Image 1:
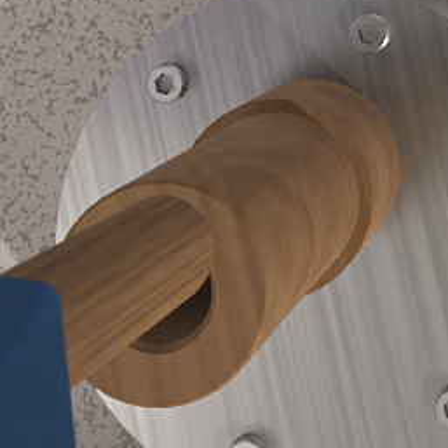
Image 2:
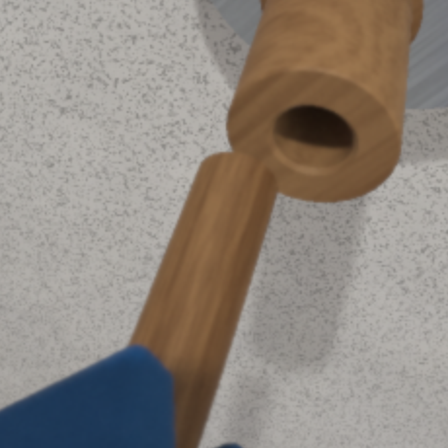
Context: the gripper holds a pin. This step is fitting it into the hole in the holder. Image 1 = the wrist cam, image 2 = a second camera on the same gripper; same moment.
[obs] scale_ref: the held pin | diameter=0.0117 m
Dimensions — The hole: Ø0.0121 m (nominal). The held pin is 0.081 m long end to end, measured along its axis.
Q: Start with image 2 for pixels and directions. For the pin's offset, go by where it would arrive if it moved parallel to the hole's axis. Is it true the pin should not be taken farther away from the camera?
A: Yes
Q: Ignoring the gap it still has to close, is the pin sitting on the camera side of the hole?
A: No
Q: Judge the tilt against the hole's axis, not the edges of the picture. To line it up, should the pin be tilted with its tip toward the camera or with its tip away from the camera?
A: Tilt it 2° with its tip away from the camera.
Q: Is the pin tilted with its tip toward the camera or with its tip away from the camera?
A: It's tilted 2° with its tip toward the camera.
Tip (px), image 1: (160, 251)
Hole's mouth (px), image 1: (158, 294)
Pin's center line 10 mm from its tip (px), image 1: (113, 281)
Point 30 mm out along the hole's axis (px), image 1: (3, 421)
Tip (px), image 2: (237, 182)
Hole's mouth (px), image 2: (312, 141)
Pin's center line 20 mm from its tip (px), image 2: (198, 294)
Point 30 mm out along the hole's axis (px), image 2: (274, 302)
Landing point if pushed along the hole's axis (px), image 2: (251, 138)
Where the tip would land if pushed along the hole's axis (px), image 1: (197, 223)
